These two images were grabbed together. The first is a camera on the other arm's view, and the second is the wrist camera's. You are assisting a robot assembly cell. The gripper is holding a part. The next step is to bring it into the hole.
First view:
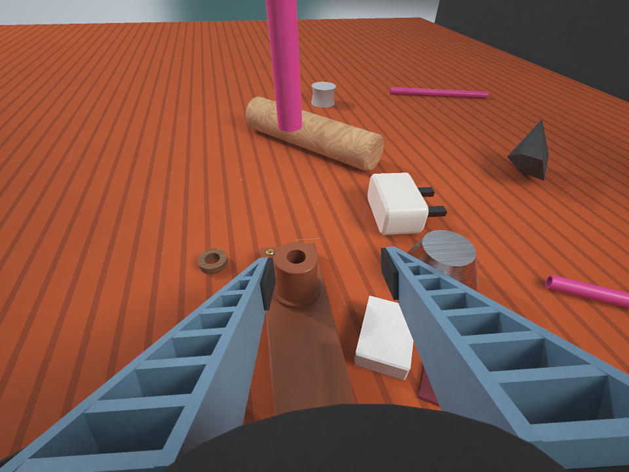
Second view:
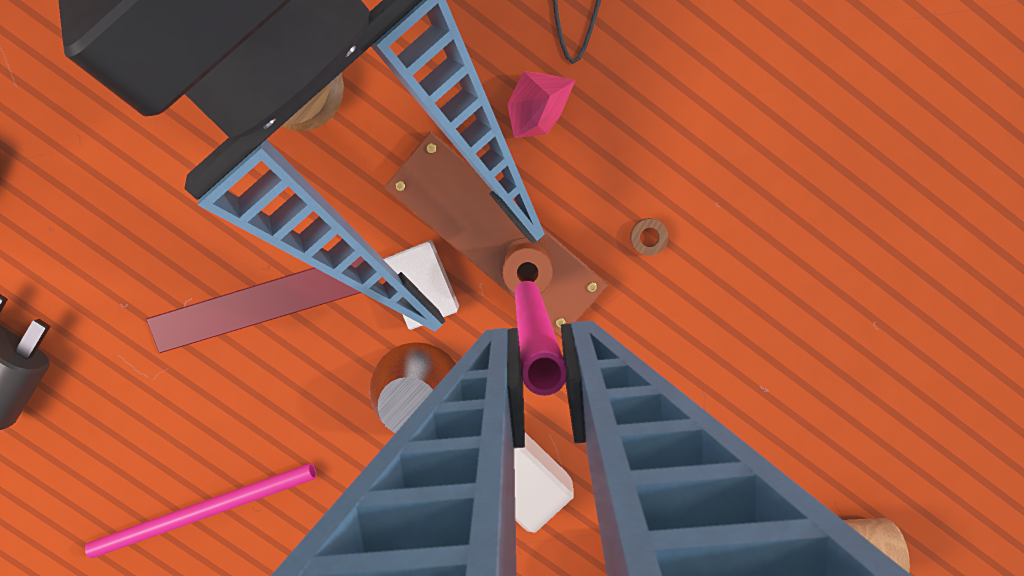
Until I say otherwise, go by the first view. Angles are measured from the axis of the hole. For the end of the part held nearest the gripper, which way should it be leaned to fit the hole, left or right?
right
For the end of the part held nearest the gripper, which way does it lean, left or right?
left
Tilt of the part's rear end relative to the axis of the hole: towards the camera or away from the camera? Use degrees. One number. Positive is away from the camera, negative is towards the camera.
-1
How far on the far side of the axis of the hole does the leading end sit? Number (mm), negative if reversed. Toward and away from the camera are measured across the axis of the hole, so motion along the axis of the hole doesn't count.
-2.2
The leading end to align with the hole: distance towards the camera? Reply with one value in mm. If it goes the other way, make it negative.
-2.2
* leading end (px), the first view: [290, 126]
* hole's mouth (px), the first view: [296, 256]
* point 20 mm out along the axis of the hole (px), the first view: [295, 223]
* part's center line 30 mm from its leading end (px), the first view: [282, 20]
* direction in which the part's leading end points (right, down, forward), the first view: [0.02, 0.72, 0.69]
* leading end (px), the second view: [527, 292]
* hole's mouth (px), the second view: [527, 272]
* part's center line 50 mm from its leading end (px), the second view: [531, 315]
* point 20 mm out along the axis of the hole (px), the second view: [527, 280]
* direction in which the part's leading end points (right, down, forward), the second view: [-0.01, -0.11, 0.99]
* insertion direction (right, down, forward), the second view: [0.02, -0.16, 0.99]
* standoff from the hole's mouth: 64.4 mm
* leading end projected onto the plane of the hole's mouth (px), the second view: [526, 266]
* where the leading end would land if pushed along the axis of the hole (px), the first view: [293, 260]
